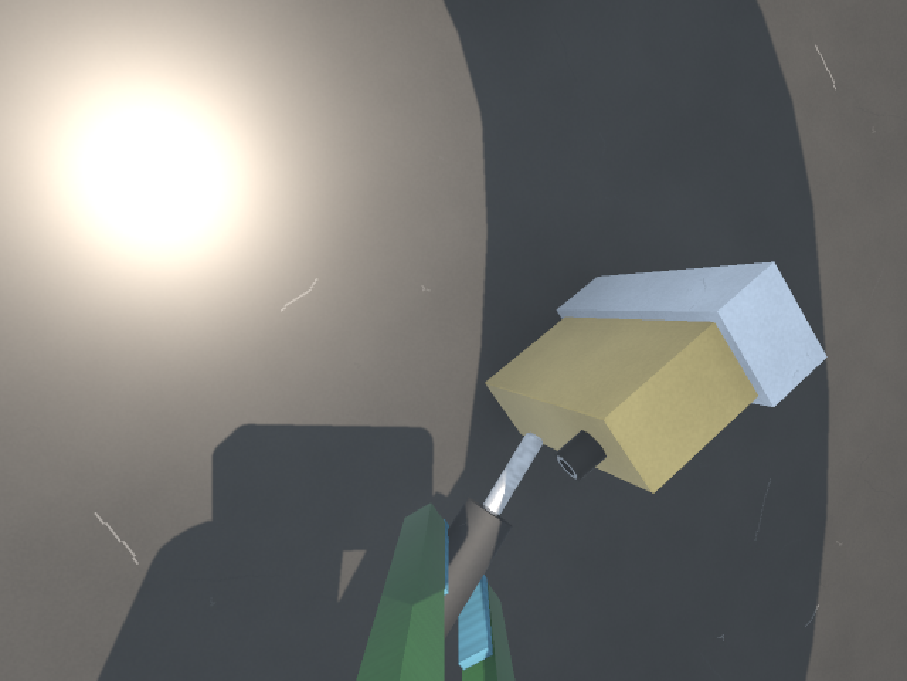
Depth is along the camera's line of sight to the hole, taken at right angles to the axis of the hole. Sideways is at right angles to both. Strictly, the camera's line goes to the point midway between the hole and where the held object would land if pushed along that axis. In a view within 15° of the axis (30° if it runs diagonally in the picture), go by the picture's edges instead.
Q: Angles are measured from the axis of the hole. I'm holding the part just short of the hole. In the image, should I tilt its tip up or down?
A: Down
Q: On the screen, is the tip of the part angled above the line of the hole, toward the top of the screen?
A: Yes
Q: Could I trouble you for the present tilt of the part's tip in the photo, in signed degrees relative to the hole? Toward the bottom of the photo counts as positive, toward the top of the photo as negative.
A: -17°
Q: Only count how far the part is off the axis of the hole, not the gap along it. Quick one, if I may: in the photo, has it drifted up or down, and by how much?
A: Up, 9.0 mm
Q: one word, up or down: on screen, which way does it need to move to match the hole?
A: down
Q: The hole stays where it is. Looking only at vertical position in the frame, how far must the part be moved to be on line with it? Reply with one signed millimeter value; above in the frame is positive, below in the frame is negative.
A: -9.0 mm
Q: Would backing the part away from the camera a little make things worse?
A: No
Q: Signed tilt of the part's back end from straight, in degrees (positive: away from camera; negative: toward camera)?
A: +9°
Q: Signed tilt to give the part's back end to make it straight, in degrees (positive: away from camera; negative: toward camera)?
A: -9°
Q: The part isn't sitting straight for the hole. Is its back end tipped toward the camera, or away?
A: Away
